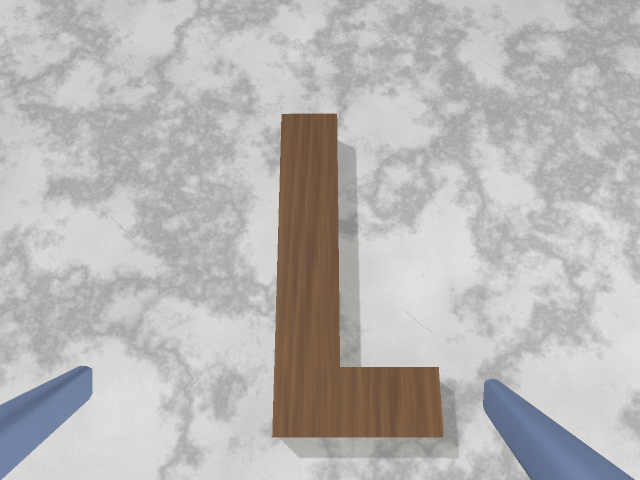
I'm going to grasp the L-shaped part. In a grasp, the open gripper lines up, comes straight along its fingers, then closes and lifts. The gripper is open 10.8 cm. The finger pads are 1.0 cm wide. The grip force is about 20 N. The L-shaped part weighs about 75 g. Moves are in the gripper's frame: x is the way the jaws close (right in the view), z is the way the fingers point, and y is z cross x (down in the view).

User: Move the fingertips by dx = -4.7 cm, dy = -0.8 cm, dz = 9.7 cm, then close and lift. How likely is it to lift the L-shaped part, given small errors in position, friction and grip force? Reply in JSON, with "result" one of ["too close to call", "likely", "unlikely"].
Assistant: {"result": "unlikely"}

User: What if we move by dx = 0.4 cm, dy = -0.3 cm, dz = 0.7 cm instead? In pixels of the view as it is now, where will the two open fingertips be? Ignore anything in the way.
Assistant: [116, 363] and [490, 375]

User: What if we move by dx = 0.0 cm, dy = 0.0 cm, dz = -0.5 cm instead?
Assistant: [83, 388] and [489, 401]

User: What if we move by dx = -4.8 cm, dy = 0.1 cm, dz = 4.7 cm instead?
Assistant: [19, 331] and [314, 341]

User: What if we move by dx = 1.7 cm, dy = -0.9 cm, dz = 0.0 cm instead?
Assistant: [153, 352] and [548, 365]

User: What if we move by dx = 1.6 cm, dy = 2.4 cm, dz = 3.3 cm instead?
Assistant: [181, 414] and [497, 425]
